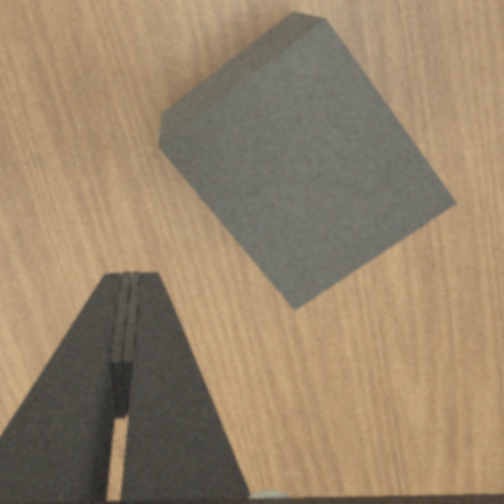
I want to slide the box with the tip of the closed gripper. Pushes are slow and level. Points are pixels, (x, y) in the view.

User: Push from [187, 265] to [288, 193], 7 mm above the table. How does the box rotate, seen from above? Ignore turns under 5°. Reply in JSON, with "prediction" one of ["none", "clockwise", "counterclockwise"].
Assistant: {"prediction": "counterclockwise"}
